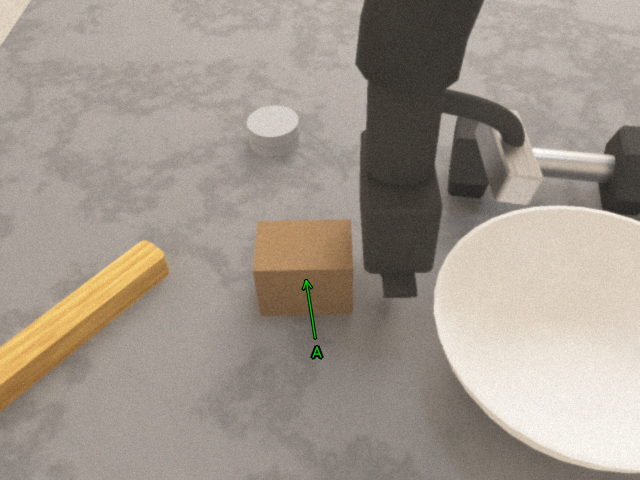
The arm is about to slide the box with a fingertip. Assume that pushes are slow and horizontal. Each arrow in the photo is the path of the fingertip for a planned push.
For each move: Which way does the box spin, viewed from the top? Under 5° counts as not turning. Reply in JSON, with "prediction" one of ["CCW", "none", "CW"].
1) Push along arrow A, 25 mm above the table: {"prediction": "none"}
